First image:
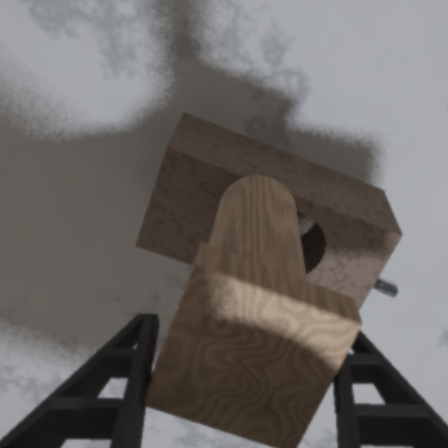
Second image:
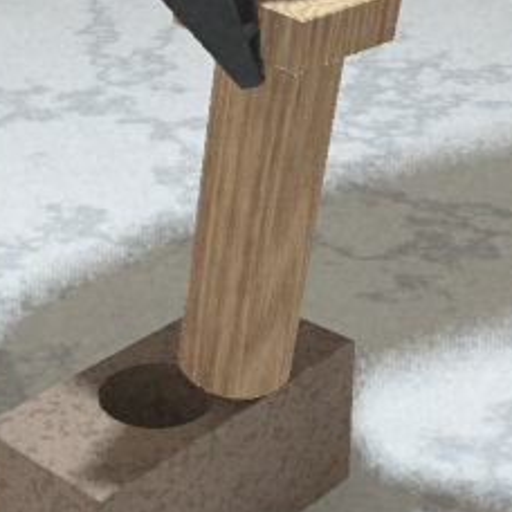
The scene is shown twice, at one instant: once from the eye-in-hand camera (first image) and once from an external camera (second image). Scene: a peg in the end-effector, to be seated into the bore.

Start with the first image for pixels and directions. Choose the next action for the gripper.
Tilt the peg's back end 7° away from the viewer, pivoting on its tip. Move the peg 0.0123 m to the right and 0.0181 m away from the viewer. Then guide it straight in.
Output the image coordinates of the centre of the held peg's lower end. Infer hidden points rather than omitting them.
x=257, y=212
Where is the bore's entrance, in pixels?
x=287, y=245
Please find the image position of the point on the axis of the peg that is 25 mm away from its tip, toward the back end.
x=256, y=233
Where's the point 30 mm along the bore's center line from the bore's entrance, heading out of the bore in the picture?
x=289, y=283
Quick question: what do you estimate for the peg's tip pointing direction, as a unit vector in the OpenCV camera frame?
[0.00, -0.39, 0.92]
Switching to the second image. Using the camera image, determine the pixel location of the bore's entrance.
x=156, y=394
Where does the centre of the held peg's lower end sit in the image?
x=233, y=369
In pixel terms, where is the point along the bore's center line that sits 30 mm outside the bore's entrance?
x=154, y=300
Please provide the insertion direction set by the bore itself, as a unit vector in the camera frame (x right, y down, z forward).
[0.04, 0.90, 0.43]
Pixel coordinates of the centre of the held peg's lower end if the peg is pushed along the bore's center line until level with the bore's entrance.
x=233, y=384
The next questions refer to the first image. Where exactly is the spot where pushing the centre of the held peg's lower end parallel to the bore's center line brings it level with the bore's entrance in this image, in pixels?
x=257, y=207
